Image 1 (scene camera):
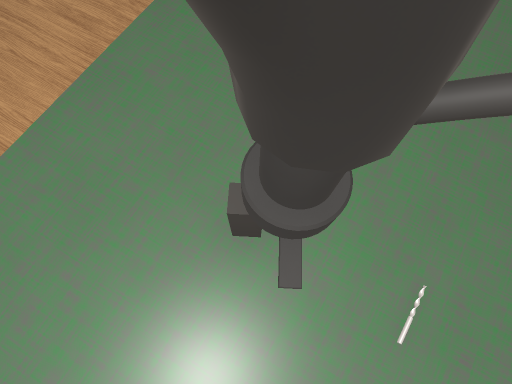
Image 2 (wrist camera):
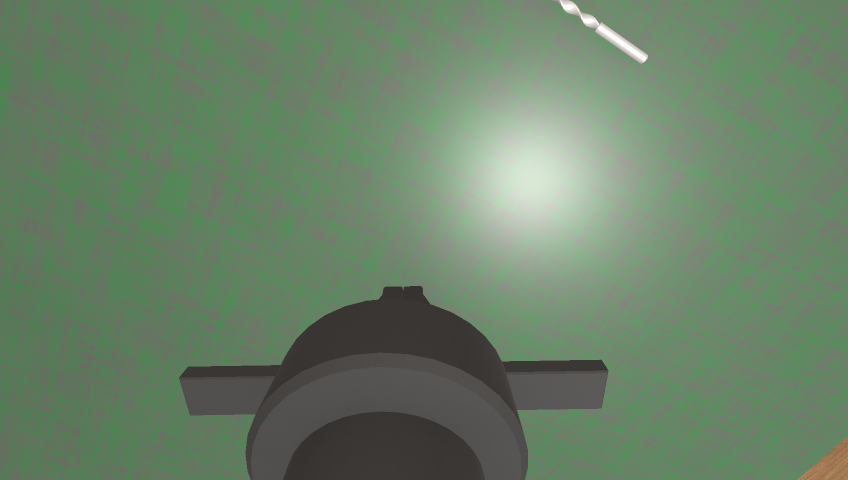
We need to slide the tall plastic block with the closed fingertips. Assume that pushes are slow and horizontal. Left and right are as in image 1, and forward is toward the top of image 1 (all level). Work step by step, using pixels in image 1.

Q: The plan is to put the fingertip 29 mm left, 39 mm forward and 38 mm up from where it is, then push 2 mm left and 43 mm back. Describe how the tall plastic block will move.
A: Center of mass: [246, 213]
Path: [249, 155] to [246, 206]
The push is 51 mm up, and the edge of the base is 11 mm past the center of mass.
Tipping takes table friction over about 0.2, and most tables have more.
Answer: It starts to tip over.
